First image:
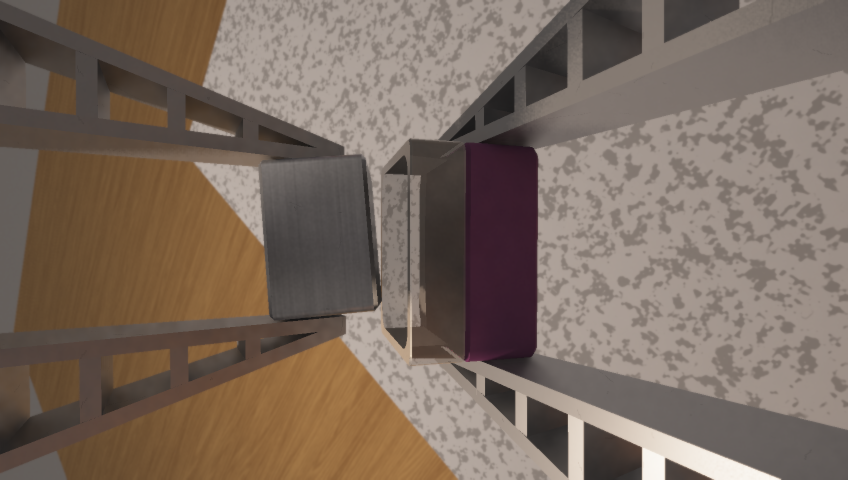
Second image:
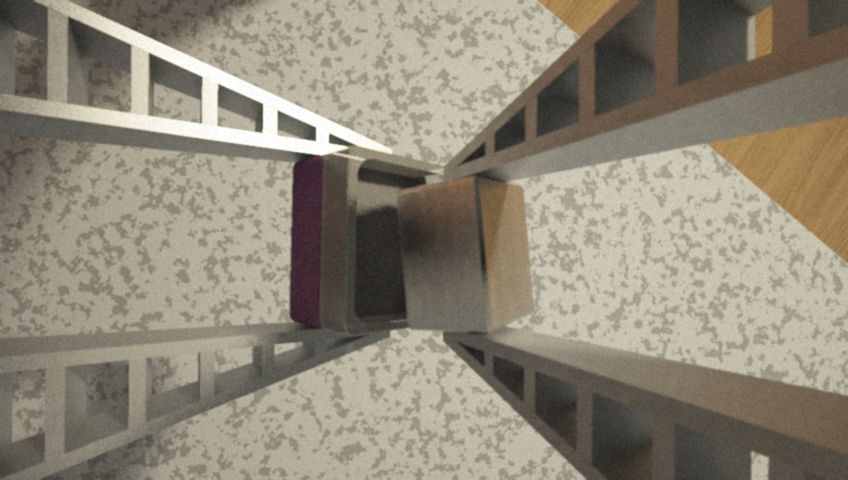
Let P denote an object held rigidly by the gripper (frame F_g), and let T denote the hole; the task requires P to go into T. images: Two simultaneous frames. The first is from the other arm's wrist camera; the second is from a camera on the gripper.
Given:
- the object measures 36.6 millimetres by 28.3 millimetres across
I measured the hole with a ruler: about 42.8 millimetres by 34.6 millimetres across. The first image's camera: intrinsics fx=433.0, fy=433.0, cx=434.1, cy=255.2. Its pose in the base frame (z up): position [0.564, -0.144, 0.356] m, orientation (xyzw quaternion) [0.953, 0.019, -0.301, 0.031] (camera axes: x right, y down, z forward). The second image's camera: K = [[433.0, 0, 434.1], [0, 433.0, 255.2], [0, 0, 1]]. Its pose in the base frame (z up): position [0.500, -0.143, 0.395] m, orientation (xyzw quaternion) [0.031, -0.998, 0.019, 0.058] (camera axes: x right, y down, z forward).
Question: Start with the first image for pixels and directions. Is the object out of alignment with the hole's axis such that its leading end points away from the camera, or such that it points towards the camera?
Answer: Towards

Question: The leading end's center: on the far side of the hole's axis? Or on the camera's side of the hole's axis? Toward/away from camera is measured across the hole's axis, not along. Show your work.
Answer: The first image: leading end at x=374, y=236, hole at x=392, y=251
The second image: leading end at x=430, y=257, hole at x=407, y=243
Let g be the gap along the axis, d the offset away from the first image's camera, and s the offset downward in the first image
s ≈ -3.8 mm
In the first image it looks 4.7 mm out along the axis: 0.98 g + 0.18 d = 4.7
In the second image it looks 6.7 mm out along the axis: 0.67 g + 0.74 d + 0.04 s = 6.7
Solving: g = 3.7 mm, d = 5.9 mm
Final answer: Far side

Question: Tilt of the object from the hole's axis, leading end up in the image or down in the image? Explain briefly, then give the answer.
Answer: Leading end at x=374, y=236
20 mm back along its center line: x=295, y=243
If it were straight, that would be at x=293, y=235
The difference has a component of 7.0 px down in the image
At about 3.98 px/mm, that's 7.0 / 3.98 = 1.8 mm
Its rear end leans asin(1.8 / 20) = 5° that way, so its leading end points up in the image
Final answer: Up

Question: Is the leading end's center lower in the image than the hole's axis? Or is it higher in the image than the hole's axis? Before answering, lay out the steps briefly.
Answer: Leading end at x=374, y=236, hole at x=392, y=251
Gap along the axis ≈ 3.8 mm
Pushed straight in, it lands at x=388, y=236
Its miss has a component of 15.0 px up in the image
Scale that way ≈ 3.91 px/mm
Offset = 15.0 / 3.91 = 3.8 mm
Final answer: Higher

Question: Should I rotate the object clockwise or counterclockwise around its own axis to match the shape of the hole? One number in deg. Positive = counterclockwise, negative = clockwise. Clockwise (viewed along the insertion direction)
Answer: -4

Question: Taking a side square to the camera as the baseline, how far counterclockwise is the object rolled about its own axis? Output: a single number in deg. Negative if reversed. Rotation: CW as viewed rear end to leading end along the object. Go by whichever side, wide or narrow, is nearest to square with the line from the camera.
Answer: 6

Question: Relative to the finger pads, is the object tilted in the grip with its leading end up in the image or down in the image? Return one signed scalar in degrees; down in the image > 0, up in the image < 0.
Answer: -4

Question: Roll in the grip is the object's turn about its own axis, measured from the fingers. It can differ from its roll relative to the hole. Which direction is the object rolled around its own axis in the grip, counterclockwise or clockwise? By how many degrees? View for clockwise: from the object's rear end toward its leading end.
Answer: Counterclockwise, 3°
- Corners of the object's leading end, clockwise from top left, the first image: x=365, y=156, x=371, y=181, x=382, y=300, x=378, y=307
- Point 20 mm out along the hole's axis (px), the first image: x=309, y=251
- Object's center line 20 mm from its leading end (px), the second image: x=494, y=252
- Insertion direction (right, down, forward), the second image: [-0.72, -0.01, 0.70]
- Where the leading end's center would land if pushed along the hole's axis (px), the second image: x=421, y=257

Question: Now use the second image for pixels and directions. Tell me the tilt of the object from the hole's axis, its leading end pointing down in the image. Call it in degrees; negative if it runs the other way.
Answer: 5

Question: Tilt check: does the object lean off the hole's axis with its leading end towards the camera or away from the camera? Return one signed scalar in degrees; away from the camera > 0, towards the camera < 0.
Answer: -10

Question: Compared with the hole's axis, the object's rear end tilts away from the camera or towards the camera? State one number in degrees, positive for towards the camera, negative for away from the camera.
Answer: -10

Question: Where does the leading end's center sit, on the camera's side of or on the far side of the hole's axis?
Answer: Far side

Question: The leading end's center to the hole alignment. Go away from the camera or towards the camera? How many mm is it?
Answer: Towards, 5.7 mm
